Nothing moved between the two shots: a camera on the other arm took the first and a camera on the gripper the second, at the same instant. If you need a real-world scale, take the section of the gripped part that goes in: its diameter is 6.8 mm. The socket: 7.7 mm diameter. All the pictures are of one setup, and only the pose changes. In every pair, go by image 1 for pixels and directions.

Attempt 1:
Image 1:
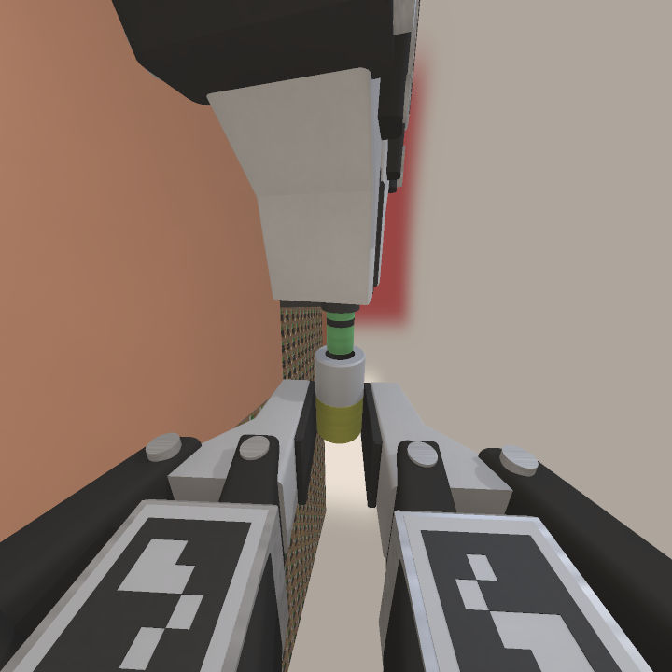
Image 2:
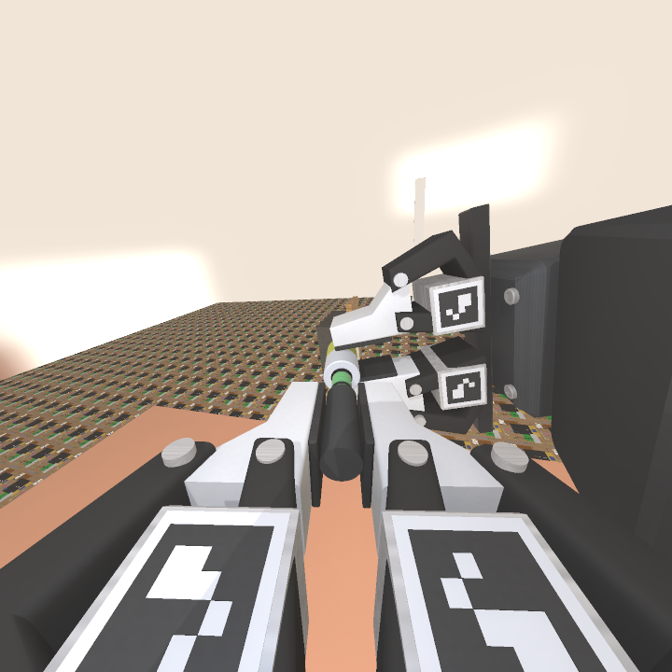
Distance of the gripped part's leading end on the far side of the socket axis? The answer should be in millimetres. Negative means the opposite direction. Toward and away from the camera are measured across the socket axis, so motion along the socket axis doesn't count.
0.0
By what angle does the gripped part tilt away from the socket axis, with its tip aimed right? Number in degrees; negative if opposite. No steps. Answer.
0
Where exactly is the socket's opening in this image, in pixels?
(340, 353)
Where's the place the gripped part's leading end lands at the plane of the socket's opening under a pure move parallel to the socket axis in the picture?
(340, 353)
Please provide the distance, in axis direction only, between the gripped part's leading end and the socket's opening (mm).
1.1 mm

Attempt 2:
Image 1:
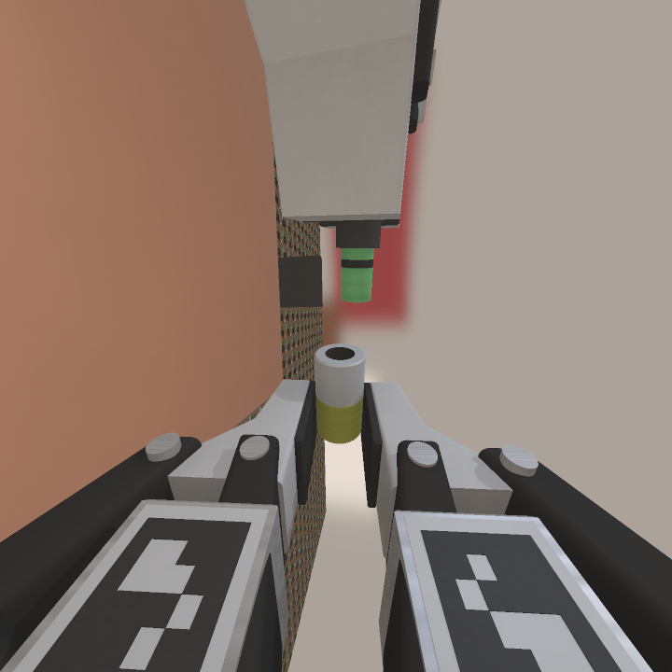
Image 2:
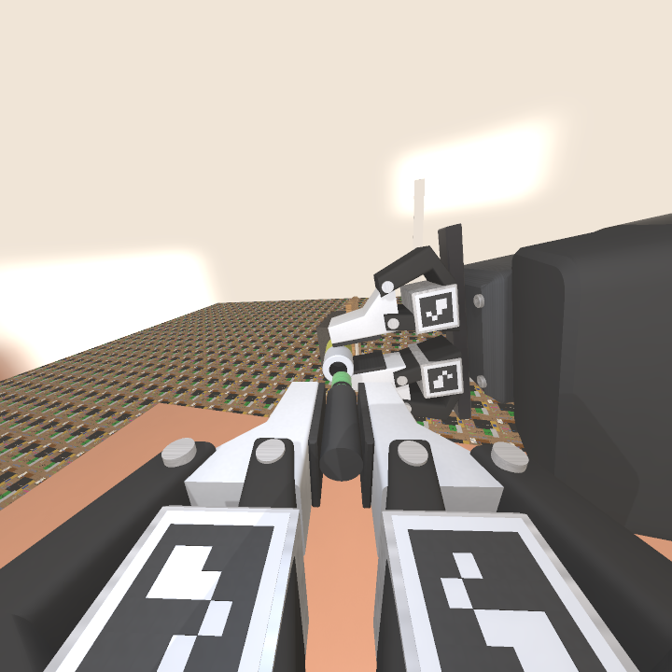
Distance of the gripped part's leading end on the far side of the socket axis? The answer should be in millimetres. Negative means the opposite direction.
-2.2
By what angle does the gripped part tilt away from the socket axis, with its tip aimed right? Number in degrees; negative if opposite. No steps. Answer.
0
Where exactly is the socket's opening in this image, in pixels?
(340, 353)
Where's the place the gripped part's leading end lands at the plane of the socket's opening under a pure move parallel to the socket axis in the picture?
(353, 357)
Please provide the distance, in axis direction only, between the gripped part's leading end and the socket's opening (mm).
14.6 mm

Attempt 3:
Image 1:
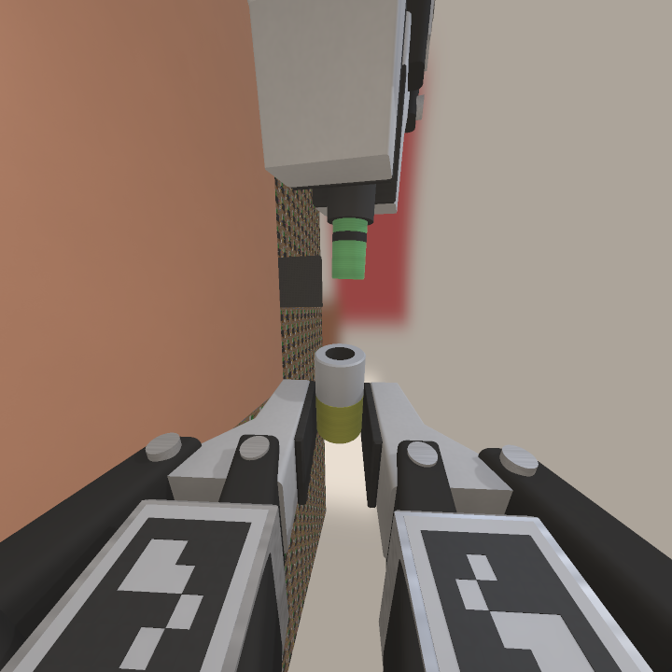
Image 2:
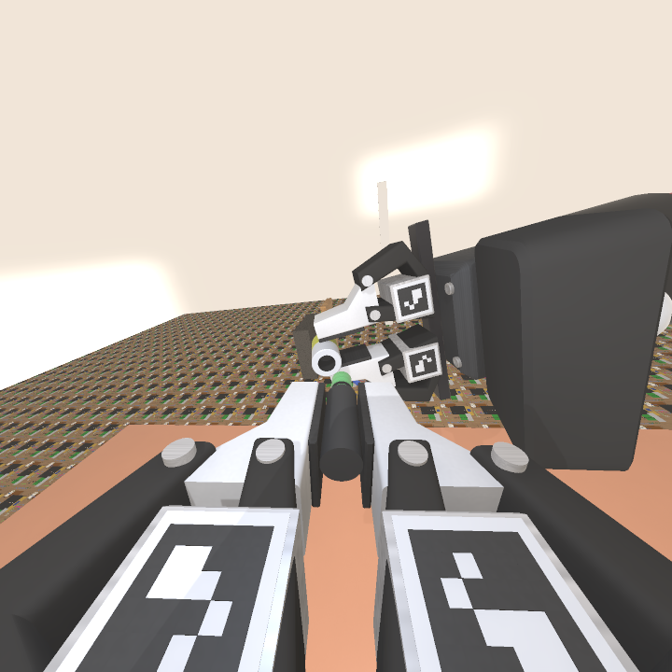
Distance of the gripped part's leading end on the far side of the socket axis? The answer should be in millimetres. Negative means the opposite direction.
-4.7
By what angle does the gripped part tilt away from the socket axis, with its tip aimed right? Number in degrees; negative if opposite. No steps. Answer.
-1
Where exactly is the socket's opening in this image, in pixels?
(340, 353)
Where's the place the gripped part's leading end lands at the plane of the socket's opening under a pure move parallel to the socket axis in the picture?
(345, 362)
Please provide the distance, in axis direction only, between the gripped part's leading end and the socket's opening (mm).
19.3 mm
